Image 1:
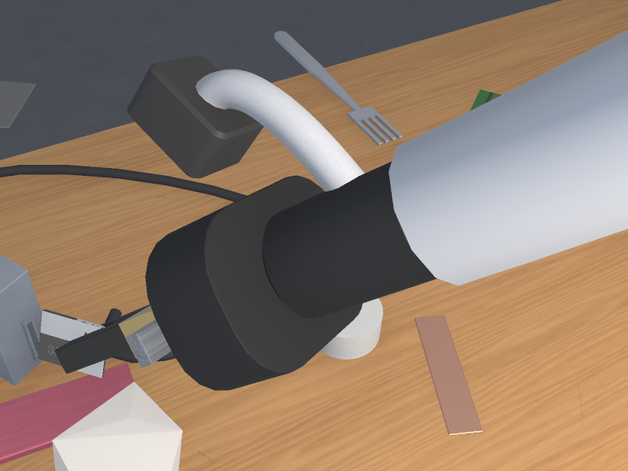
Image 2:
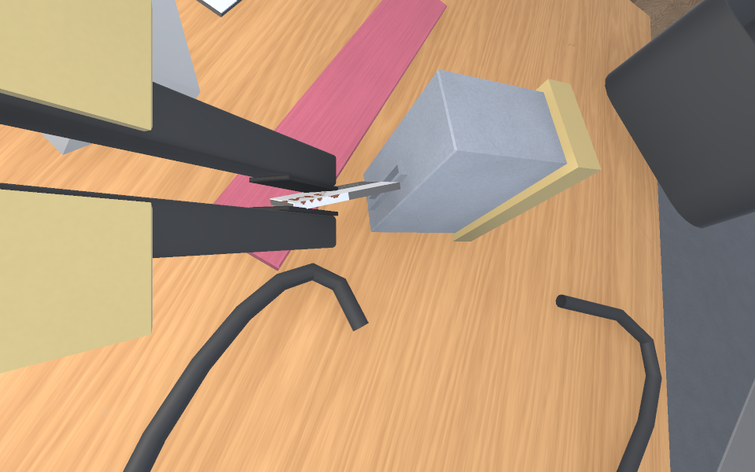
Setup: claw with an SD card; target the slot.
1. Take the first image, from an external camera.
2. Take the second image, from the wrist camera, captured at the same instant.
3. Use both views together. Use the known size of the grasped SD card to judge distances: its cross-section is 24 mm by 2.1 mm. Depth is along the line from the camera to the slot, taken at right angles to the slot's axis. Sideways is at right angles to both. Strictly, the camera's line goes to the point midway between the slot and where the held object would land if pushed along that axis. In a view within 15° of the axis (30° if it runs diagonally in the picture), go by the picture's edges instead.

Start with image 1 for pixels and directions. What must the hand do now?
Tilt the SD card's back end 13 deg toward the bottom of the picture and 6 deg to the near side, pivoting on its leading end. Turn it 28 deg counterclockwise, as seen from its back end. Shift the SD card 3.6 mm toward the bottom of the picture and 3.4 mm to the far side. Then slide it straight in.
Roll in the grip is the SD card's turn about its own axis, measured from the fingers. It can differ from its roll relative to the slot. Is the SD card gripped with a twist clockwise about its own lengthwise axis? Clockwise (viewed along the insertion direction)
Yes
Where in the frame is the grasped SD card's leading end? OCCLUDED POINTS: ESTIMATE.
[41, 334]
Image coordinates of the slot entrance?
[35, 340]
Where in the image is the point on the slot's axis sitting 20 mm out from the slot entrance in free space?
[67, 359]
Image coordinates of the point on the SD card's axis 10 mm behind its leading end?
[61, 339]
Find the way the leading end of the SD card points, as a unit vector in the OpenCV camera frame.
[-0.95, -0.24, 0.18]
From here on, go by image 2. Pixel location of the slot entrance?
[382, 186]
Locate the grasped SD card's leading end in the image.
[379, 184]
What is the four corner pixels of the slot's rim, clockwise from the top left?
[397, 164], [398, 172], [369, 205], [368, 198]
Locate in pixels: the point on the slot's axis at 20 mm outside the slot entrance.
[323, 182]
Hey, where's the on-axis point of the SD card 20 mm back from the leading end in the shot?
[321, 196]
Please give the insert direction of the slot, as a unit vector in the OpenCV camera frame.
[0.92, 0.01, 0.40]
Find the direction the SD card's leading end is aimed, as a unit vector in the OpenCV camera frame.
[0.86, -0.23, 0.46]
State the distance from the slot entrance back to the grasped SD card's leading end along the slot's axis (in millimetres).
3.1
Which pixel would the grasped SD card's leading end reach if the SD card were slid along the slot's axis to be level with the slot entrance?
[388, 185]
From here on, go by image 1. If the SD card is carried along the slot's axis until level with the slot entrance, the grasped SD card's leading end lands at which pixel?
[36, 331]
